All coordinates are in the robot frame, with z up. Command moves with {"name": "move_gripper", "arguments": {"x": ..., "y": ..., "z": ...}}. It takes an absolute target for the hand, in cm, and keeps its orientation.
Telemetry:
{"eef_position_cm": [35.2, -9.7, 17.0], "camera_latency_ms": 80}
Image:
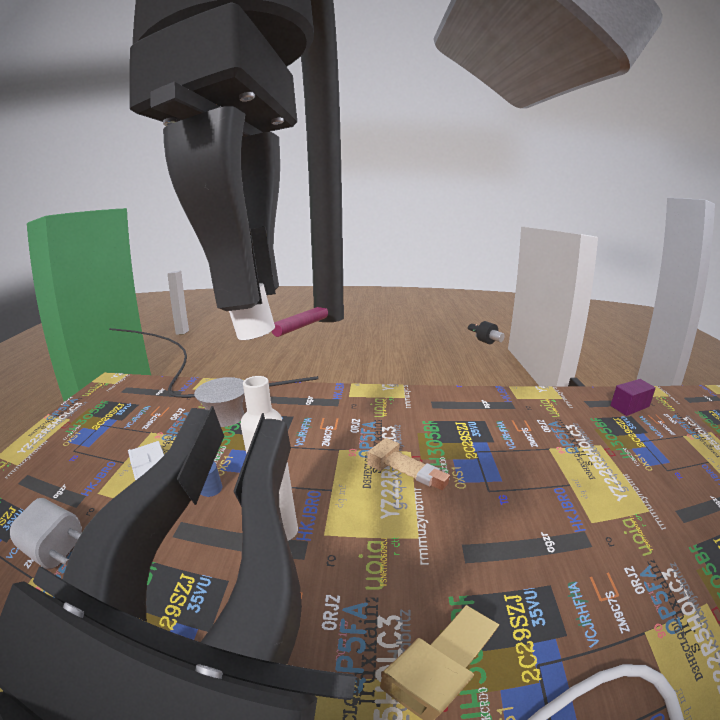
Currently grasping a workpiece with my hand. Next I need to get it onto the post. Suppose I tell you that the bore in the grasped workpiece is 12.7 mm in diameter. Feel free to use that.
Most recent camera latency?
80 ms

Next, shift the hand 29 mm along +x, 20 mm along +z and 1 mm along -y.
{"name": "move_gripper", "arguments": {"x": 38.1, "y": -9.8, "z": 19.0}}
